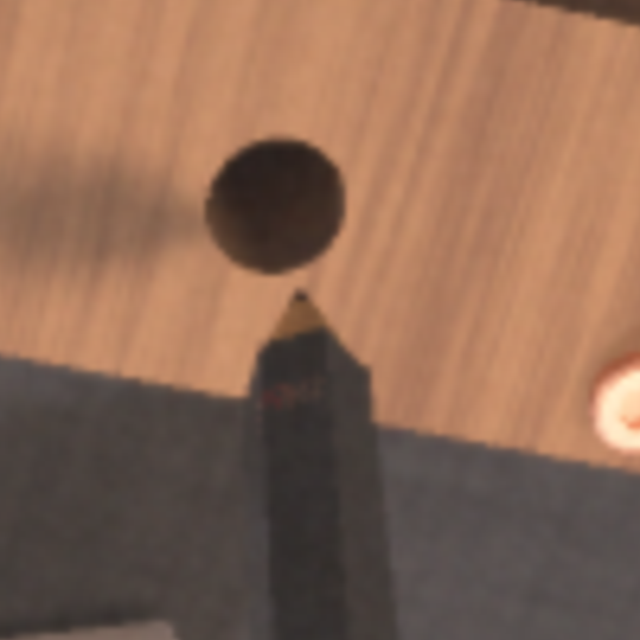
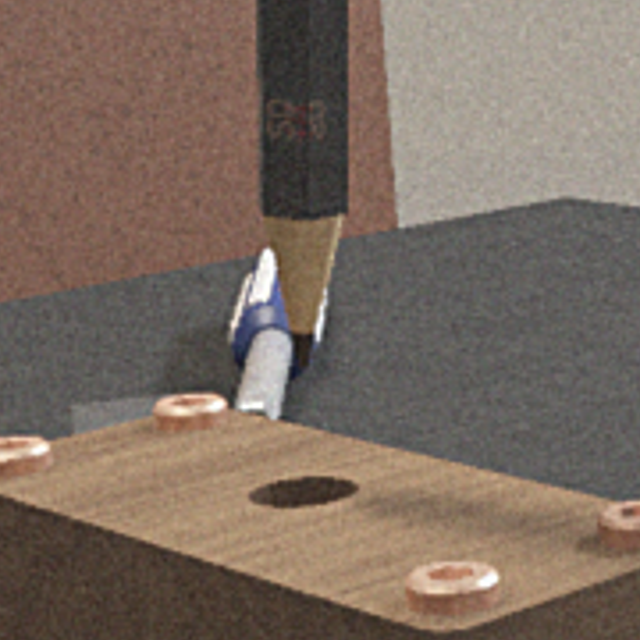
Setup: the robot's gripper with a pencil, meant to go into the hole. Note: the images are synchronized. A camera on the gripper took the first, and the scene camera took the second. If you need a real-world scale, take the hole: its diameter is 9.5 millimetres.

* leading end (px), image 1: [300, 295]
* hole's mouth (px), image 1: [276, 206]
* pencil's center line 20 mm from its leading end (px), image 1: [309, 432]
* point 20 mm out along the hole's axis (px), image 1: [323, 338]
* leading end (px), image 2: [303, 367]
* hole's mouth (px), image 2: [303, 491]
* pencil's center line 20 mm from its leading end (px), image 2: [302, 133]
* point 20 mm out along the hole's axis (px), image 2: [282, 259]
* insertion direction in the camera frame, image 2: [0.06, 0.96, 0.26]
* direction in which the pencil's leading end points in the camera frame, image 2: [-0.03, 0.94, 0.35]
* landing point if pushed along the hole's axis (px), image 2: [313, 487]
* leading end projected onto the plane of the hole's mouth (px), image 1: [276, 228]

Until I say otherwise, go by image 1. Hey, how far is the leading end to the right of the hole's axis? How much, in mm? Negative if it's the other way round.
-0.5

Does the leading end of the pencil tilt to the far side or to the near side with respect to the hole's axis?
far side

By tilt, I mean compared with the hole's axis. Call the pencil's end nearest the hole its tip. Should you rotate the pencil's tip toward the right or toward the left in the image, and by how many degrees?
Toward the left, 6°

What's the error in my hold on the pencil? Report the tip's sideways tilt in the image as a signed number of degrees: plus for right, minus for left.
6°

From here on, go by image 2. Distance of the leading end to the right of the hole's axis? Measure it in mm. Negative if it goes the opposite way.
0.9

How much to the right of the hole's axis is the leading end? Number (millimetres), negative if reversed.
0.9
